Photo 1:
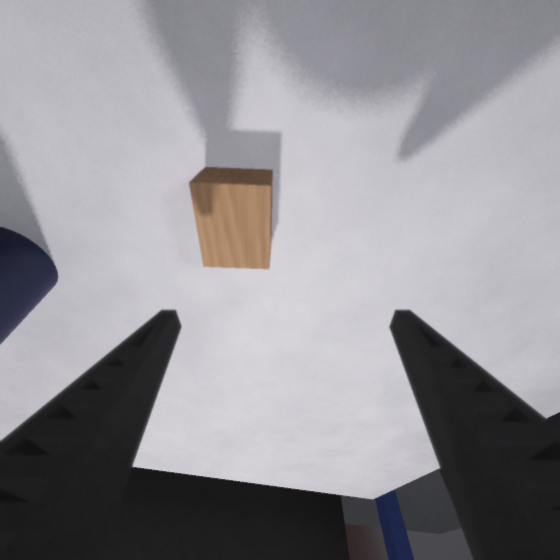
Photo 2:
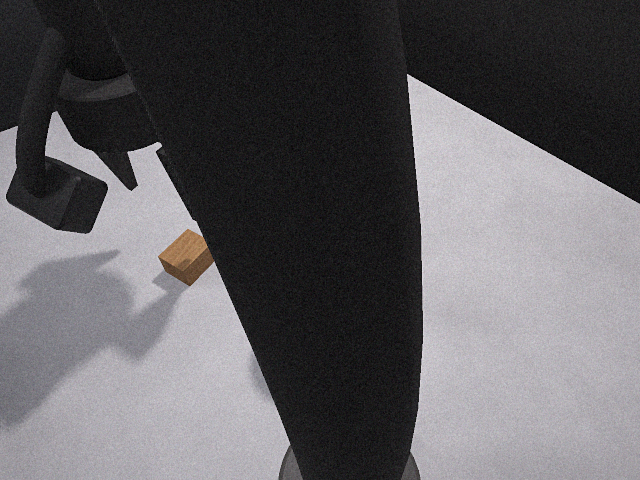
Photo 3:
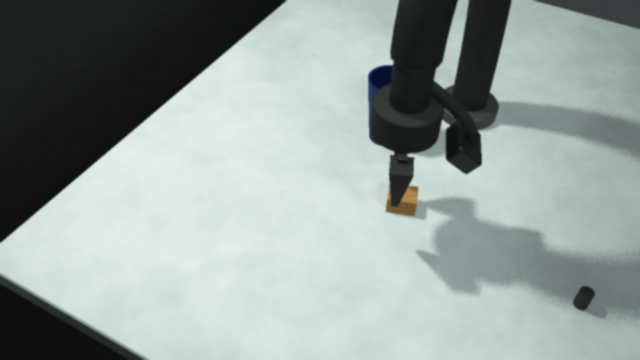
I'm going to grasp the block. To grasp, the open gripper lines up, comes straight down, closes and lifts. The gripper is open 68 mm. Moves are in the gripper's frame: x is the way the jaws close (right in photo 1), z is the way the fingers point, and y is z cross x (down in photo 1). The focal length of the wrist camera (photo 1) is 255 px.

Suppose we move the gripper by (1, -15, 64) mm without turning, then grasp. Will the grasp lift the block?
No
